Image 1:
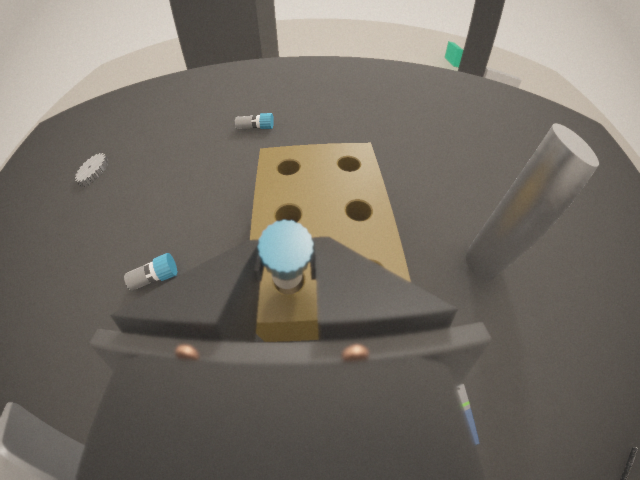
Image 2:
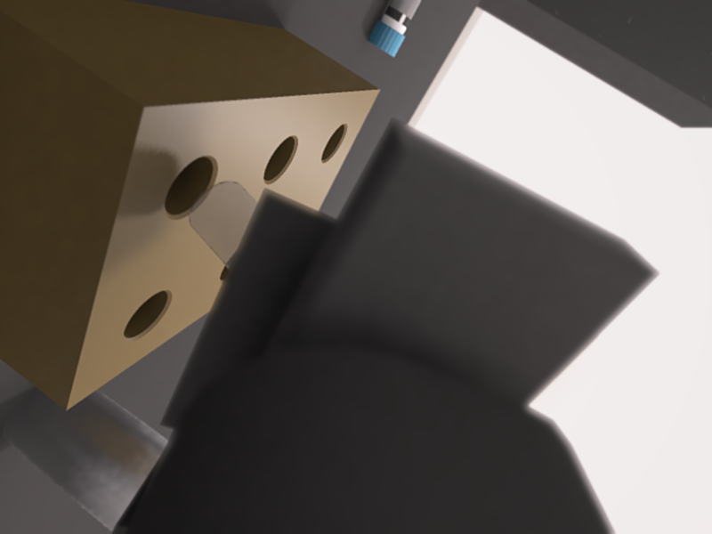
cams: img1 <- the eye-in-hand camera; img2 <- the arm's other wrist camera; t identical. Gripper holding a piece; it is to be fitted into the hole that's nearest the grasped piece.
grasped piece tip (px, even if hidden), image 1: (286, 274)
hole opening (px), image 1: (288, 279)
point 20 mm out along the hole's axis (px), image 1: (283, 260)
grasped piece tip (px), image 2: (214, 203)
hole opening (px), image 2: (192, 188)
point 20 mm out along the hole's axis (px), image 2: (265, 238)
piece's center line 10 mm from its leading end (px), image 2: (243, 234)
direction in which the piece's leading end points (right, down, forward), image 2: [-0.68, -0.69, 0.24]
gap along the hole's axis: 6.2 mm
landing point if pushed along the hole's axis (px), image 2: (192, 188)
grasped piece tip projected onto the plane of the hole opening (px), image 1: (288, 280)

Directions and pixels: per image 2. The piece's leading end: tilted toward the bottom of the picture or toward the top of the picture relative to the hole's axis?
up

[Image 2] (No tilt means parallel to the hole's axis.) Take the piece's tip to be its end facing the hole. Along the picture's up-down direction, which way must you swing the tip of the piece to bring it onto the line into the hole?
Downward

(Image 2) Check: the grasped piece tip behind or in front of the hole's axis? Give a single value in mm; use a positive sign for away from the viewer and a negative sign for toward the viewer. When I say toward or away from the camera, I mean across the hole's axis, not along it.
-0.2

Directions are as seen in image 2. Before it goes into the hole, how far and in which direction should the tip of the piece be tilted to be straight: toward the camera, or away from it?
7° toward the camera

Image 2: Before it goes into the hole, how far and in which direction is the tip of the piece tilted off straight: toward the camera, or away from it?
7° away from the camera
